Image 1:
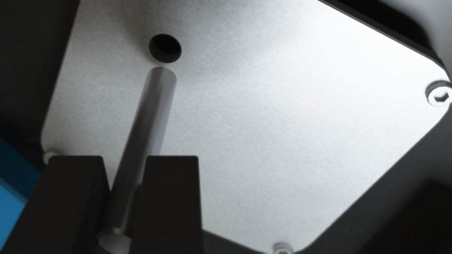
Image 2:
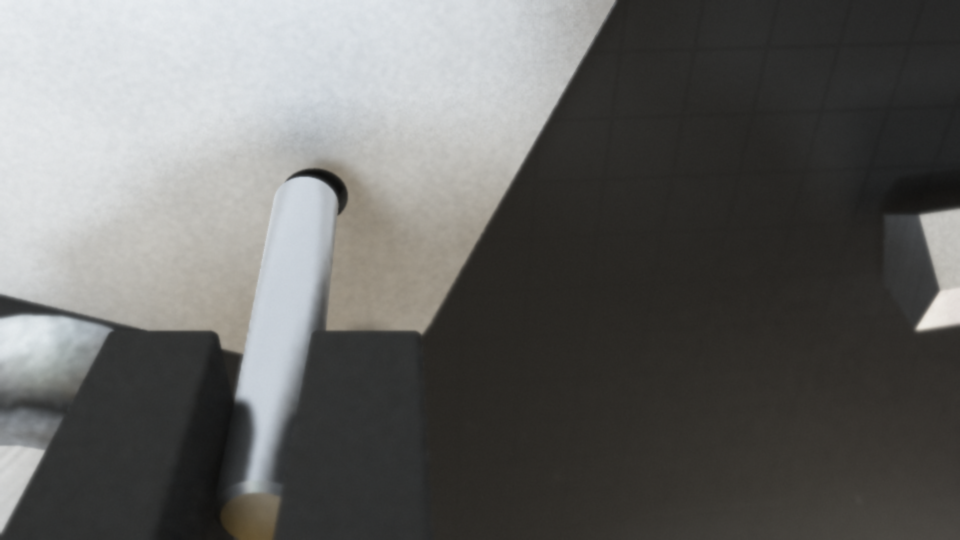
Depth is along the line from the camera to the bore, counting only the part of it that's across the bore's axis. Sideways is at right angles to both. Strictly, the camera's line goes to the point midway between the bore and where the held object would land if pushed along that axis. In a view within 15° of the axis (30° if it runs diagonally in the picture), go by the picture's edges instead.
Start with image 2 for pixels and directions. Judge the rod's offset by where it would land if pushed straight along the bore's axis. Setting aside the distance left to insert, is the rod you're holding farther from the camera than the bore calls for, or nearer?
Nearer
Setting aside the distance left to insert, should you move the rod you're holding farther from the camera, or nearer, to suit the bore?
Farther
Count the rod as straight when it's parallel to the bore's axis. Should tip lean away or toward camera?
toward
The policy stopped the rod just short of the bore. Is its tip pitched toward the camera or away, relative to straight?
Its tip is pitched away from the camera.
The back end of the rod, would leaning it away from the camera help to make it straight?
Yes
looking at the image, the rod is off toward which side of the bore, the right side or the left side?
the left side
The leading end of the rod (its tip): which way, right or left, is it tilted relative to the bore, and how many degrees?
Right, 3.6°
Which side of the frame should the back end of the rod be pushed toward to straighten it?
Right
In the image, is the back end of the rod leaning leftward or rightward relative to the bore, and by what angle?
Leftward, 3.6°
